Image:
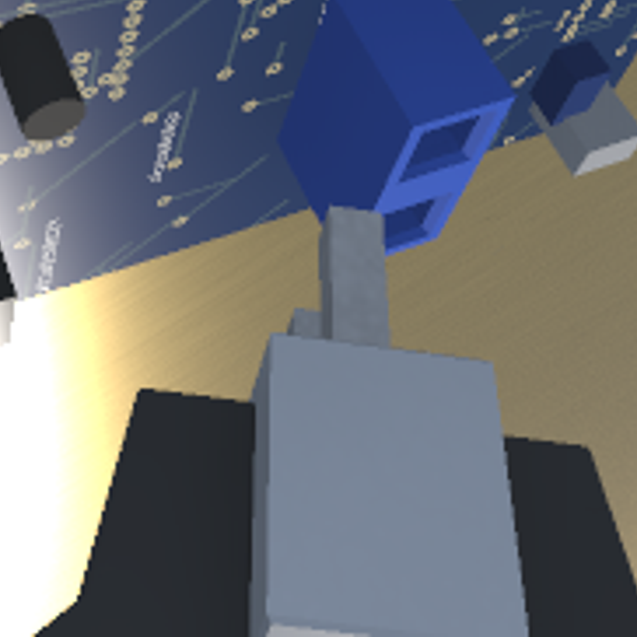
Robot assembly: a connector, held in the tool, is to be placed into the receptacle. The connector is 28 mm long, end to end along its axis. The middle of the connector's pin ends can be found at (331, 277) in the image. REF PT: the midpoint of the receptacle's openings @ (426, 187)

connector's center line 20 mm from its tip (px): (339, 577)
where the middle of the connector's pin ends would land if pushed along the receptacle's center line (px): (285, 188)
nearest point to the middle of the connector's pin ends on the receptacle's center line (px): (473, 266)
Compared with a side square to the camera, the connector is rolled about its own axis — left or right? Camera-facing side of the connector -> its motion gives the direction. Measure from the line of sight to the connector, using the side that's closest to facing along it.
right
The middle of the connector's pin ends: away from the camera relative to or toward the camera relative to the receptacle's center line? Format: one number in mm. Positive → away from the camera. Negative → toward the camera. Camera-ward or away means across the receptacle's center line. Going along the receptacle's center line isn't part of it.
-13.8
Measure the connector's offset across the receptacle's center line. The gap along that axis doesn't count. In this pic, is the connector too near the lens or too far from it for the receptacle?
Too near
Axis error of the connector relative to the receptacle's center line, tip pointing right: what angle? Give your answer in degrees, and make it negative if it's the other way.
+21.3
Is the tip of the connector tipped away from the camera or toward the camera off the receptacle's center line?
away
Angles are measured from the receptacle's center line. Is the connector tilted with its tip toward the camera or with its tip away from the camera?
It's tilted 19.1° with its tip away from the camera.
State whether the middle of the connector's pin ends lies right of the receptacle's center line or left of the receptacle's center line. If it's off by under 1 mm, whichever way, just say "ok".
left
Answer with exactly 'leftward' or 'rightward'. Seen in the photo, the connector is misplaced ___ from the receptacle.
leftward
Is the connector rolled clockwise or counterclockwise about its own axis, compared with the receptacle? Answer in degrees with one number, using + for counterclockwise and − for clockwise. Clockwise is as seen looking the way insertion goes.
0.0
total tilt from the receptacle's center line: 28.3°
